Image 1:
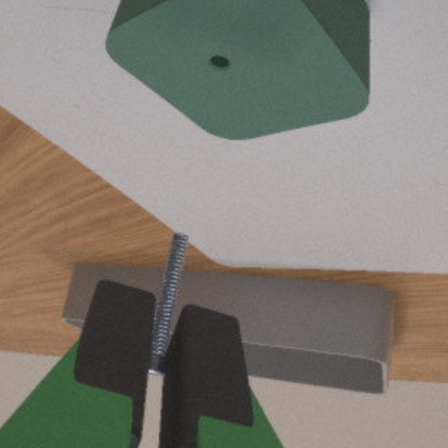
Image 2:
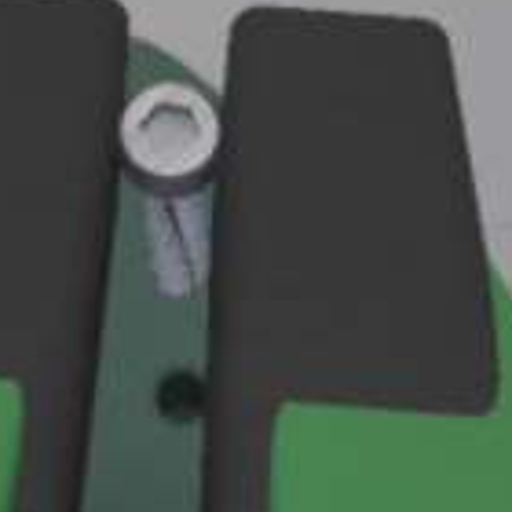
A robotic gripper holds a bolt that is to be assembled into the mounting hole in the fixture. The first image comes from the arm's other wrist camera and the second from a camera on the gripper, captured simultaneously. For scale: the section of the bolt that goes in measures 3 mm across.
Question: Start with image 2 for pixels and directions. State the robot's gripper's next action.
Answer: It's lined up and straight, so slide it straight in.
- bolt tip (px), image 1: [180, 235]
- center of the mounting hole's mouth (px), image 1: [219, 63]
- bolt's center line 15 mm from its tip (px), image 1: [162, 320]
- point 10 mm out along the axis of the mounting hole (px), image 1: [211, 101]
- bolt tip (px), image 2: [178, 269]
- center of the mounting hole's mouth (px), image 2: [182, 396]
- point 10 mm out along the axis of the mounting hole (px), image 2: [180, 369]
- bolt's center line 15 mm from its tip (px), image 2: [173, 190]
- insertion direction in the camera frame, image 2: [0.02, 0.34, 0.94]
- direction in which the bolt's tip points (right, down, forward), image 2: [0.02, 0.34, 0.94]
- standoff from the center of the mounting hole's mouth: 38.5 mm
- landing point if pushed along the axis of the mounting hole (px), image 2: [187, 399]
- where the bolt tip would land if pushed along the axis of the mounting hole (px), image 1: [217, 62]
